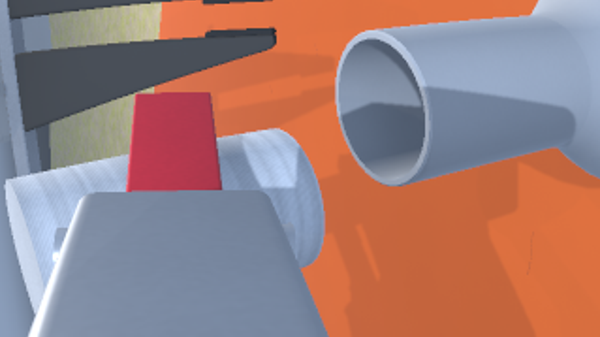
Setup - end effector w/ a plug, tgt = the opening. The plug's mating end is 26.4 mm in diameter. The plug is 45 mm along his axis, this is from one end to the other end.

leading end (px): (286, 198)
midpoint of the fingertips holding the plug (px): (174, 197)
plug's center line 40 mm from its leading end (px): (62, 258)
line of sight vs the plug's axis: 63 degrees
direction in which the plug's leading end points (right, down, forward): [0.91, -0.27, 0.31]
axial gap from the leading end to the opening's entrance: 23.3 mm
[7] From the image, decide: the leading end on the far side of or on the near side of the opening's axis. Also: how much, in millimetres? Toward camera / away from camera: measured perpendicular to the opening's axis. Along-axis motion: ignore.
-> far side, 0.2 mm
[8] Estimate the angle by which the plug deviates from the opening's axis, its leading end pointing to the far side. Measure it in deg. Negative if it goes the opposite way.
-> 0
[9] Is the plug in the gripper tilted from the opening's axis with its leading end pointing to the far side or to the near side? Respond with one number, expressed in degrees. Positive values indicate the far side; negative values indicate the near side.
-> 0
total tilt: 0 degrees
